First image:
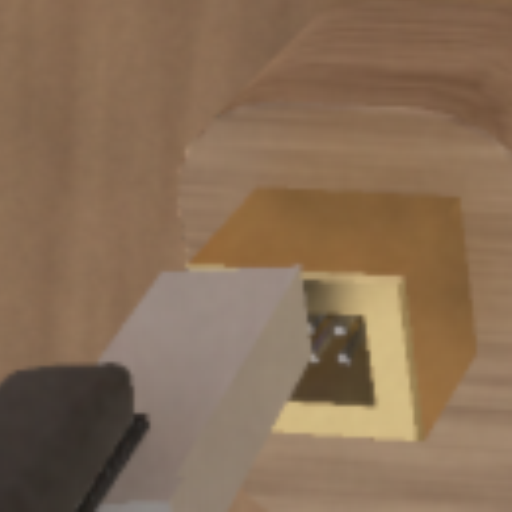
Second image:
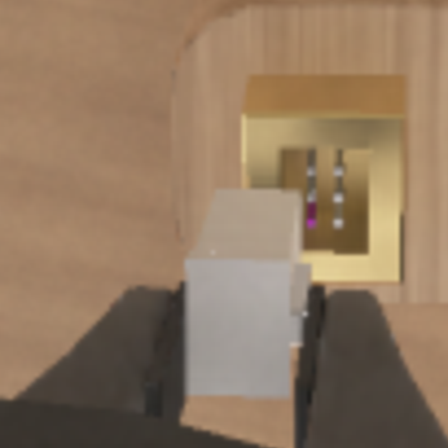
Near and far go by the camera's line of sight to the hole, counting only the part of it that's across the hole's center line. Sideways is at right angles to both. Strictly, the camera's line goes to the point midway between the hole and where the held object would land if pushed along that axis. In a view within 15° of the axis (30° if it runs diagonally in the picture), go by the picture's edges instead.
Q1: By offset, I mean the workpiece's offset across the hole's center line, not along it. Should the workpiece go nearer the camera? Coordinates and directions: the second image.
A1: Yes
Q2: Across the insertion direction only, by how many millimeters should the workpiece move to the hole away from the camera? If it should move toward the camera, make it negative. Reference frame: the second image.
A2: -3 mm
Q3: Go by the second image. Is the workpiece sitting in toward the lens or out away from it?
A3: out
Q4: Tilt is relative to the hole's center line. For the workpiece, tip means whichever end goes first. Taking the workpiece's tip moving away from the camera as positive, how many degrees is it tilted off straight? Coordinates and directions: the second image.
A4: 8°
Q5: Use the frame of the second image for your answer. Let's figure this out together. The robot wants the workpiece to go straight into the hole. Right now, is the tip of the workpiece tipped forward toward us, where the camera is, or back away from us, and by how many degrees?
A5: Back away from us, 8 degrees.
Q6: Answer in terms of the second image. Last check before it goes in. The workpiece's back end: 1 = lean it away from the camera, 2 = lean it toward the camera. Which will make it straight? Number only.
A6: 1
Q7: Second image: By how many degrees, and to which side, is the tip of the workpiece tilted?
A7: 2° to the right
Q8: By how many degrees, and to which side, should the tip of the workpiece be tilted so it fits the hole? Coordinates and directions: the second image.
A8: 2° to the left
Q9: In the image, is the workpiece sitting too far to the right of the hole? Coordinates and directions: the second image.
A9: No
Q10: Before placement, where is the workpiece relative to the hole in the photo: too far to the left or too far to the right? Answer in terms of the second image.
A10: It's too far to the left.
